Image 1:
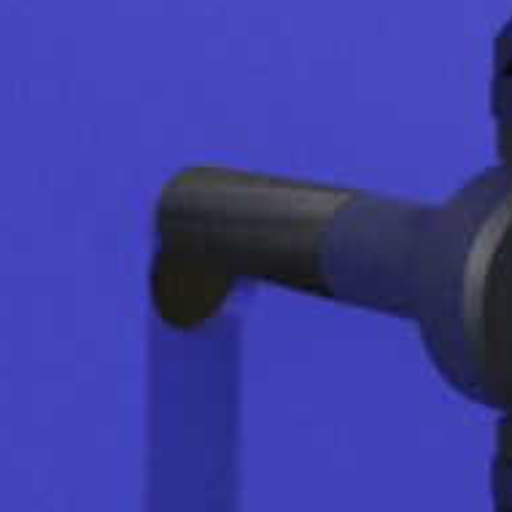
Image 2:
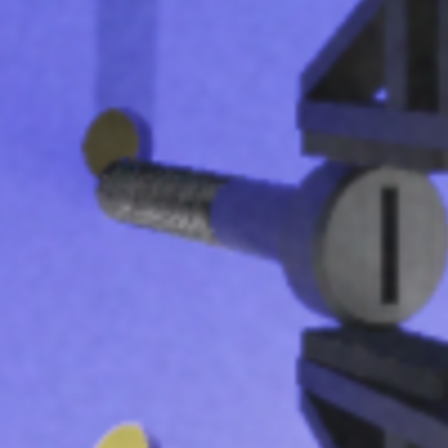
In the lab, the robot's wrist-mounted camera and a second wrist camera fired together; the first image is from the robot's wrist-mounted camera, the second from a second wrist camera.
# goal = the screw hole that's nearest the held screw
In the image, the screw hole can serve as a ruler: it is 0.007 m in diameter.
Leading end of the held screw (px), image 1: (198, 211)
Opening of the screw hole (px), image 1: (204, 276)
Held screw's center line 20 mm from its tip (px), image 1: (361, 247)
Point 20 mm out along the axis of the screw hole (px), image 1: (368, 322)
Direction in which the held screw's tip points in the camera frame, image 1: [-0.57, 0.00, 0.82]
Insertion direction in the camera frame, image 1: [-0.57, 0.00, 0.82]
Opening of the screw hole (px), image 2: (118, 146)
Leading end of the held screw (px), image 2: (124, 190)
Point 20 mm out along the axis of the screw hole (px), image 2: (230, 163)
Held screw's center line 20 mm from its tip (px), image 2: (237, 213)
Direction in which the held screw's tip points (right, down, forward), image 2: [-0.57, 0.00, 0.82]
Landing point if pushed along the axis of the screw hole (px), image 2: (123, 189)
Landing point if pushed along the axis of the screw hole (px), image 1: (197, 211)

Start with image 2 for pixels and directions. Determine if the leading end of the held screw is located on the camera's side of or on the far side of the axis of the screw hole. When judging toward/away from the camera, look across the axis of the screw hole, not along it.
Far side
